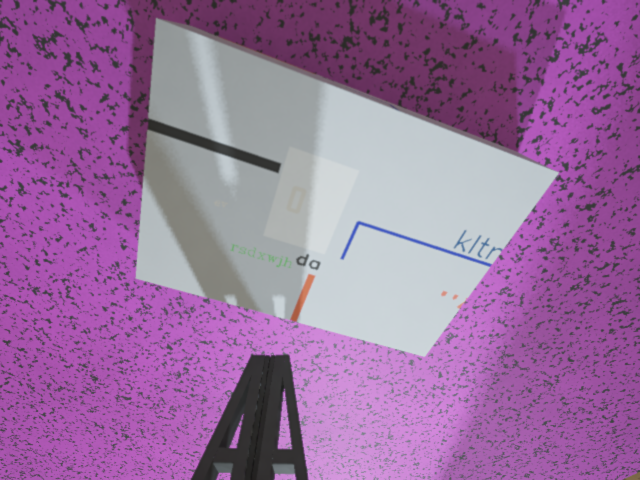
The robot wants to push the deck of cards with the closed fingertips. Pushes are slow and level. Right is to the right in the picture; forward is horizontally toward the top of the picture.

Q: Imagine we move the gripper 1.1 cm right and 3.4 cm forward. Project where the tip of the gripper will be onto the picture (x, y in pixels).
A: (300, 276)

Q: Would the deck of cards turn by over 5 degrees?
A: No.

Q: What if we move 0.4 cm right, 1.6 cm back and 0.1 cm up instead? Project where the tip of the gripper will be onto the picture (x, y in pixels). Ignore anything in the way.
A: (286, 393)
